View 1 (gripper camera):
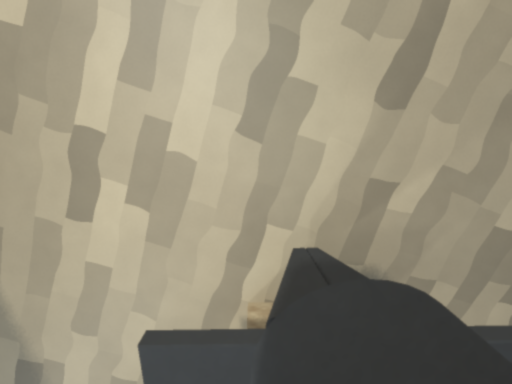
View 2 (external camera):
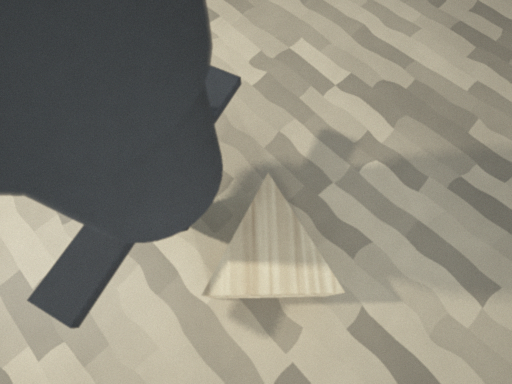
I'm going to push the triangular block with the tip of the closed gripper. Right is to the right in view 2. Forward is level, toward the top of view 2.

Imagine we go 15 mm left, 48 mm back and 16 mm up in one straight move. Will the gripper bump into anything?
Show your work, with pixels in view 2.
Path of the gripper's tip: (185, 216) to (140, 297)
Height above the table: 9 mm to 25 mm
Nothing is in the way.
Answer: No
